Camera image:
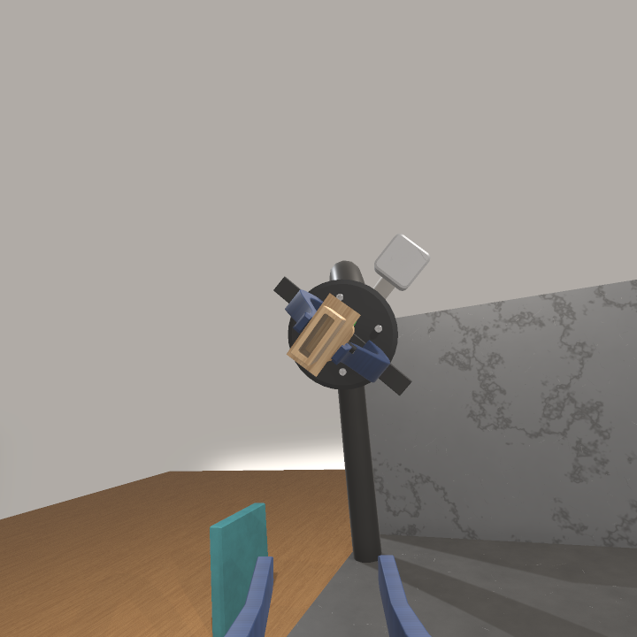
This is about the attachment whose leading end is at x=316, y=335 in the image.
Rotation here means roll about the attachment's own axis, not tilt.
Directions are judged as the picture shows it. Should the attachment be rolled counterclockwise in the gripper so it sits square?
no
